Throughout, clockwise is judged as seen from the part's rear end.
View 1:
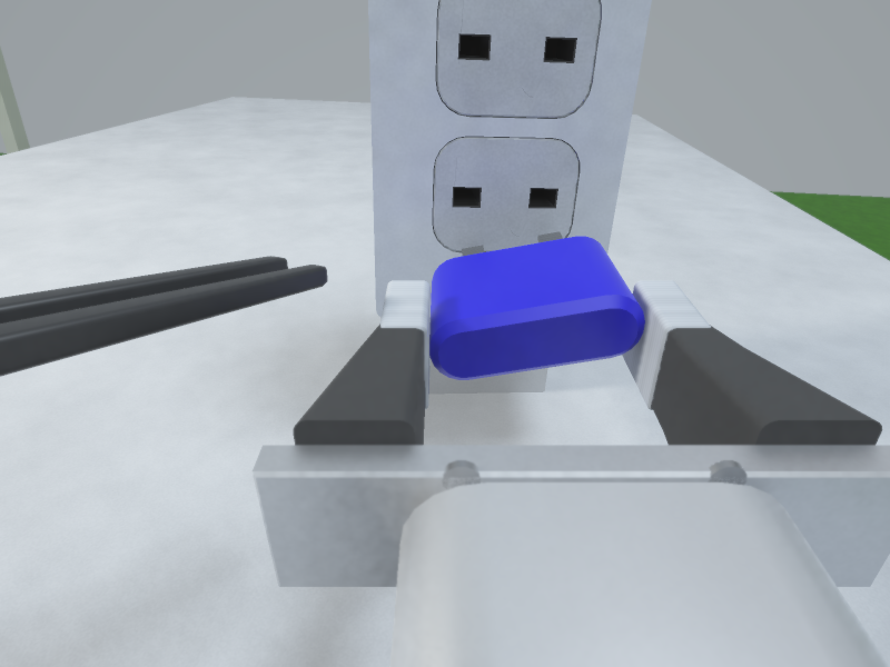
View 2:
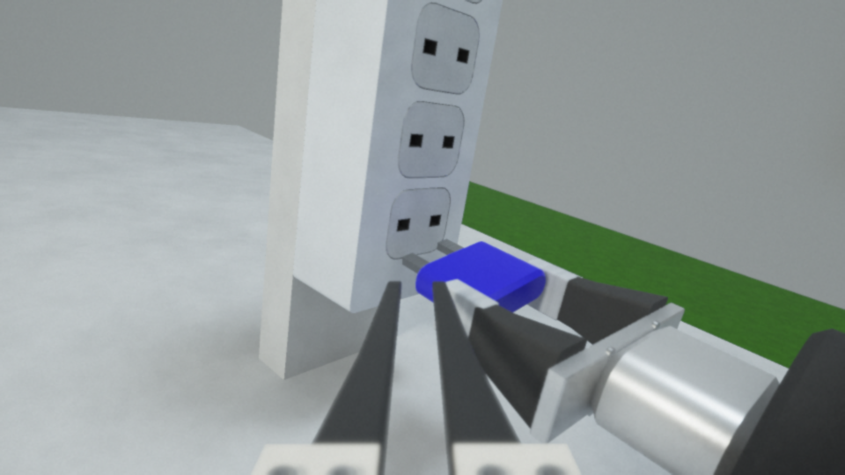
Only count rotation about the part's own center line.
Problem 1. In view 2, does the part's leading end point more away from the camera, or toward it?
away
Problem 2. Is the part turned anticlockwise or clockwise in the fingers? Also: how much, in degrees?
10.7° anticlockwise
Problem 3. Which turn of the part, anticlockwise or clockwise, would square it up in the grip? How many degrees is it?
10.7° clockwise
